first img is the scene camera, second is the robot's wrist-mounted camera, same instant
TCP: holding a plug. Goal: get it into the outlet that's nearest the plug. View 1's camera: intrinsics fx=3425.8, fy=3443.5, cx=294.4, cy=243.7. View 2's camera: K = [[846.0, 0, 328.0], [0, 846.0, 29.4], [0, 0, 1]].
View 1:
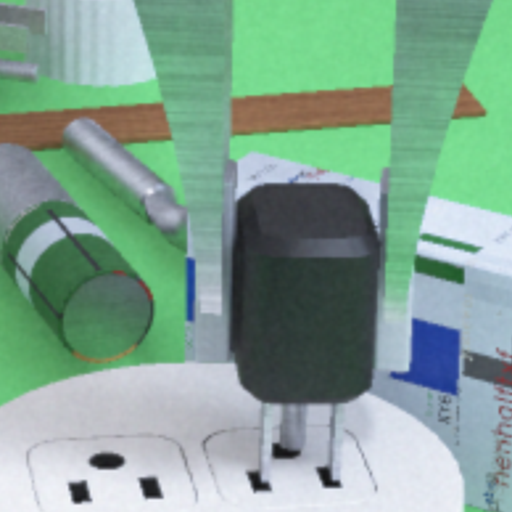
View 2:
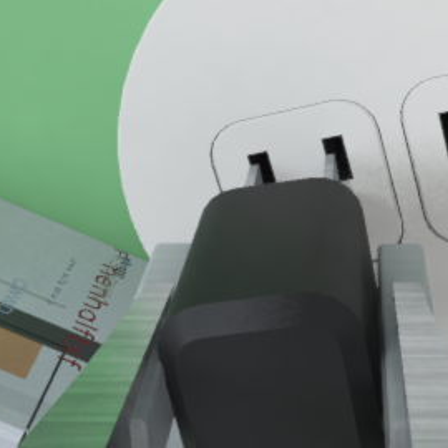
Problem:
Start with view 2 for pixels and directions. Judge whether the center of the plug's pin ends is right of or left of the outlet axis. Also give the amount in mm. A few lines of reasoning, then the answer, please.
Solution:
Tip at [301, 202], outlet at [308, 193]
Gap along the axis ≈ 0.2 mm
Pushed straight in, it lands at [301, 202]
Its miss has a component of 6.1 px left
Scale that way ≈ 5.94 px/mm
Offset = 6.1 / 5.94 = 1.0 mm
Final answer: left, 1.0 mm
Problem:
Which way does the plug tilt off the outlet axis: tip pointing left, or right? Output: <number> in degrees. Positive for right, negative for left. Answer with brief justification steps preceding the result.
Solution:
Tip at [301, 202]
30 mm back along its center line: [286, 314]
If it were straight, that would be at [289, 313]
The difference has a component of 3.0 px left
At about 7.43 px/mm, that's 3.0 / 7.43 = 0.4 mm
Its rear end leans asin(0.4 / 30) = 1° that way, so its tip points right
Final answer: 1
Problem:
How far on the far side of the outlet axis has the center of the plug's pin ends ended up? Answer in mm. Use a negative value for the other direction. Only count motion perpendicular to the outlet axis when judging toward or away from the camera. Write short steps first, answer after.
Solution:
View 2: tip at [301, 202], outlet at [308, 193]
View 1: tip at [295, 461], outlet at [288, 465]
Let g be the gap along the axis, d the offset away from view 2's camera, and s the offset to the right in view 2
s ≈ -1.0 mm
In view 2 it looks 1.6 mm out along the axis: 0.48 g + 0.88 d + 0.01 s = 1.6
In view 1 it looks 0.9 mm out along the axis: 0.88 g + 0.46 d + 0.07 s = 0.9
Solving: g = 0.2 mm, d = 1.7 mm
Final answer: 1.7
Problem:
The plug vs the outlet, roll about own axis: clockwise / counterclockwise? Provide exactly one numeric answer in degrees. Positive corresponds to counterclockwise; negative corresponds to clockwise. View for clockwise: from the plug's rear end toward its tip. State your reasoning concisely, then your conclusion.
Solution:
Across its tip, its midline runs from [259, 208] to [342, 197]
Matched to the outlet, that would run from [260, 211] to [342, 194]
So it's rolled about 4° clockwise
Final answer: -4
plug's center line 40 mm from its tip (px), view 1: [306, 258]
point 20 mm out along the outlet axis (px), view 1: [292, 365]
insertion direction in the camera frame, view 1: [-0.03, 0.91, 0.41]
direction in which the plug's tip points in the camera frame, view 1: [-0.04, 0.91, 0.40]
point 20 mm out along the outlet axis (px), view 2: [301, 260]
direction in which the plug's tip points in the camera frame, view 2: [0.04, -0.31, 0.95]
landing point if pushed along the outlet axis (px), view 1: [295, 462]
